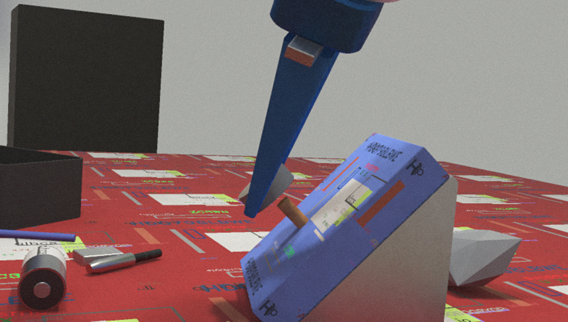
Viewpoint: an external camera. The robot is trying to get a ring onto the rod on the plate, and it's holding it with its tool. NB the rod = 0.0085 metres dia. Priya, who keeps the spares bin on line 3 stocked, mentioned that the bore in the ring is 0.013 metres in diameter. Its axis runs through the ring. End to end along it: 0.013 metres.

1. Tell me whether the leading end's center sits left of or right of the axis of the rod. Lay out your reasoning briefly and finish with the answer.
Leading end at (273, 195), rod at (282, 201)
Gap along the axis ≈ 6.7 mm
Pushed straight on, it lands at (281, 203)
Its miss has a component of 1.7 px left
Scale that way ≈ 1.65 px/mm
Offset = 1.7 / 1.65 = 1.0 mm
Answer: Left
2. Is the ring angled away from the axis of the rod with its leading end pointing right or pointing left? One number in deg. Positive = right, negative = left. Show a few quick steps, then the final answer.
Leading end at (273, 195)
10 mm back along its center line: (262, 183)
If it were straight, that would be at (262, 183)
The difference has a component of 0.4 px right
At about 1.67 px/mm, that's 0.4 / 1.67 = 0.2 mm
Its rear end leans asin(0.2 / 10) = 1° that way, so its leading end points left
Answer: -1
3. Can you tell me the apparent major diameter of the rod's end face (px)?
14
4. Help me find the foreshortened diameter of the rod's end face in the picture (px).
3
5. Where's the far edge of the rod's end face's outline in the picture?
(280, 200)
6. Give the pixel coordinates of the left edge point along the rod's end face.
(277, 206)
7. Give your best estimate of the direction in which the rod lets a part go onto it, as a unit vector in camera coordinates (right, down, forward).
[0.68, 0.71, 0.17]
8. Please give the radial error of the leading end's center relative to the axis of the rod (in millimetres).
1.9
